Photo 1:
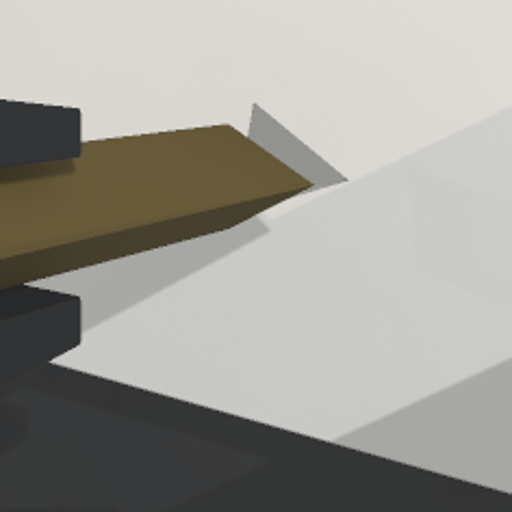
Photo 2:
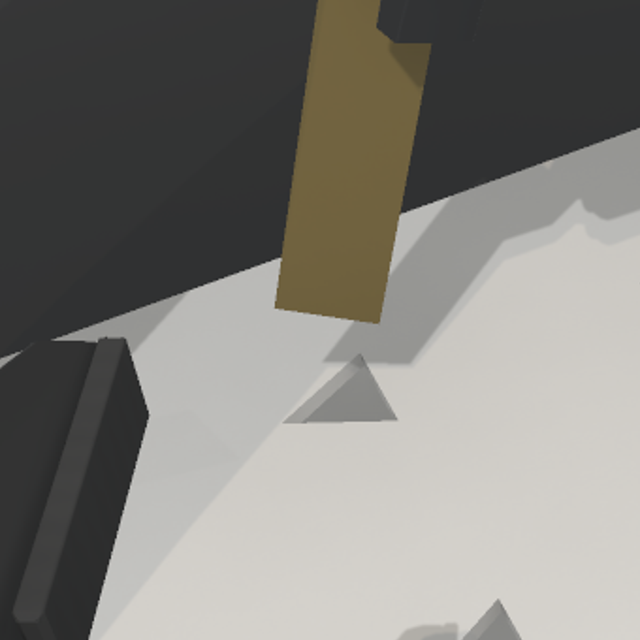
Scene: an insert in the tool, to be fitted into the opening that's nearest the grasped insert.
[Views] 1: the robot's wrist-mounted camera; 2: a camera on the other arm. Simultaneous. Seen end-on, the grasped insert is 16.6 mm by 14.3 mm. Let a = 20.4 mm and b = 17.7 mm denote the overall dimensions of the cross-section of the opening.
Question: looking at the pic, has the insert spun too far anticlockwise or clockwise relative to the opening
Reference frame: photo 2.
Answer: anticlockwise
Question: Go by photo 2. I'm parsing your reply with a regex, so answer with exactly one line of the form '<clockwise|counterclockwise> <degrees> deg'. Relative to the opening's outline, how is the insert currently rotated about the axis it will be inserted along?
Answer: counterclockwise 10.5 deg
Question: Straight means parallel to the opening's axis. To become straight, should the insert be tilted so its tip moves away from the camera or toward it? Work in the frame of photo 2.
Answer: It should be tilted so its tip moves away from the camera.
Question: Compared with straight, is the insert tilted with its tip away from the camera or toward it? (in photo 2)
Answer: It's tilted with its tip toward the camera.
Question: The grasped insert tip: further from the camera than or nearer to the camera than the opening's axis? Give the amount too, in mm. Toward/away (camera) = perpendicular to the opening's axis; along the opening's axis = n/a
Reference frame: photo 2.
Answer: nearer, 1.2 mm
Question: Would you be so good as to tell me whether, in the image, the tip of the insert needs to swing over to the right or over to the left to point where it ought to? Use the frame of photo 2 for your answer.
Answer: It needs to swing 22.4° over to the right.
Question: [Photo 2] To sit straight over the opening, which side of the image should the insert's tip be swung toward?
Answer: Right
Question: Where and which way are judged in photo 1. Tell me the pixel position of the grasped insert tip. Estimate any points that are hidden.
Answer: [256, 179]
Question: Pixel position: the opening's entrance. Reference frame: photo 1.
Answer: [278, 165]
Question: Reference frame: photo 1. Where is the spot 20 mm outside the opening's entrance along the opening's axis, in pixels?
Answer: [267, 188]
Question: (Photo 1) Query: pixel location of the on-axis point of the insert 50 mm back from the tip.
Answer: [49, 221]
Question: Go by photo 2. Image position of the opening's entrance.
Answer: [346, 398]
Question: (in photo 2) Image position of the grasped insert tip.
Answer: [328, 301]
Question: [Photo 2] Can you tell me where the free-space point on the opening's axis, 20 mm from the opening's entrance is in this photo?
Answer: [318, 308]
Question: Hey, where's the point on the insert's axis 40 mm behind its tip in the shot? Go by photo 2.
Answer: [366, 69]
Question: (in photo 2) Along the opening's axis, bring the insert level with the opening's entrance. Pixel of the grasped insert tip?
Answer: [358, 399]
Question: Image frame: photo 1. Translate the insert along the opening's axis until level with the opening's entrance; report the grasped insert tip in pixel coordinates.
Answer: [269, 156]
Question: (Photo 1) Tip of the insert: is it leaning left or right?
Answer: Right.
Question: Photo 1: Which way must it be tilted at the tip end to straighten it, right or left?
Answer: left
